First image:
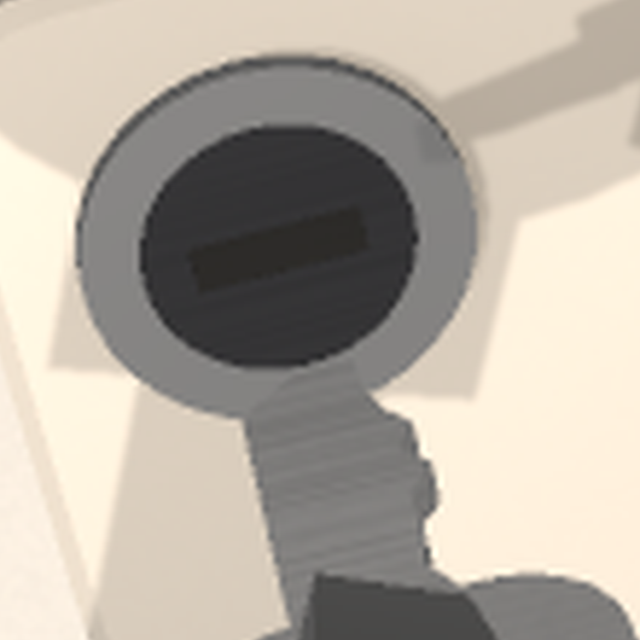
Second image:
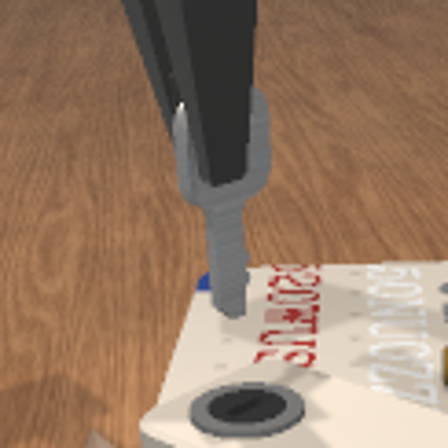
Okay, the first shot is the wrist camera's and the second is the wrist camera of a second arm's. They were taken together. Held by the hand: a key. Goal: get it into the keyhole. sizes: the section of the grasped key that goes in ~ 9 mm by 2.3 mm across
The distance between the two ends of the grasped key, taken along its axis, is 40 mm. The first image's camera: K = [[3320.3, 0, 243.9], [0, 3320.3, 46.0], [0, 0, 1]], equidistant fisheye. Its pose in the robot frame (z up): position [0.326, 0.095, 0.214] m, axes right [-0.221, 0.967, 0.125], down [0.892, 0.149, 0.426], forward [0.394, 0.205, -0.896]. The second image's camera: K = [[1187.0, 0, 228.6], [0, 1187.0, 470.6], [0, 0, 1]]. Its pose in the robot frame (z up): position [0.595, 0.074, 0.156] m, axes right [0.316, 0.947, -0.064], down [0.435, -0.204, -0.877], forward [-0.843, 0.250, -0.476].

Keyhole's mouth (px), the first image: (279, 249)
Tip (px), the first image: (328, 384)
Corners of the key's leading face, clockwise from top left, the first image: (296, 371), (350, 358), (359, 397), (305, 410)
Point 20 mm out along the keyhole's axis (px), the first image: (335, 448)
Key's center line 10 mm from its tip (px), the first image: (359, 495)
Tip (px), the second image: (235, 315)
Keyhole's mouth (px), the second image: (246, 406)
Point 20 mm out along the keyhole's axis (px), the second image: (240, 304)
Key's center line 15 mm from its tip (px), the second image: (229, 234)
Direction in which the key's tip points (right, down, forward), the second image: [0.07, 0.88, 0.47]
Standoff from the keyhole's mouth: 17.4 mm
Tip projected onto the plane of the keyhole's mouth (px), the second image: (241, 402)
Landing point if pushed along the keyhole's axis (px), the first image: (280, 215)

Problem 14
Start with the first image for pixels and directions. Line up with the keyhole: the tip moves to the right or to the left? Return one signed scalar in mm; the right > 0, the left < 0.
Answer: -0.5

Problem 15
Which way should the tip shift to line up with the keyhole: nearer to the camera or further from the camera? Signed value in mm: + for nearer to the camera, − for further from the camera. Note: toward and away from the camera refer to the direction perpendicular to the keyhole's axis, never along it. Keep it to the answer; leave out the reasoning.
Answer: -2.0

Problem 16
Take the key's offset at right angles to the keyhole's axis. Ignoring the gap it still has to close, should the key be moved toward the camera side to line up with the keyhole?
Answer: No

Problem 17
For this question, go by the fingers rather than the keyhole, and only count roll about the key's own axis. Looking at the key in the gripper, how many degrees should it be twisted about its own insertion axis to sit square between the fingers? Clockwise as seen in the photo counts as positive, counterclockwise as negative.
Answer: 22°

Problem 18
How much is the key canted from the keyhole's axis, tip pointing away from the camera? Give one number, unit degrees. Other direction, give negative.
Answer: 0

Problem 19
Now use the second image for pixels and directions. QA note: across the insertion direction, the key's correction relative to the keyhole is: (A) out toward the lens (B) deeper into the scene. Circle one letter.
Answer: A

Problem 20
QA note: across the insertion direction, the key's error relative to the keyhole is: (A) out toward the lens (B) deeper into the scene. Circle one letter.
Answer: B
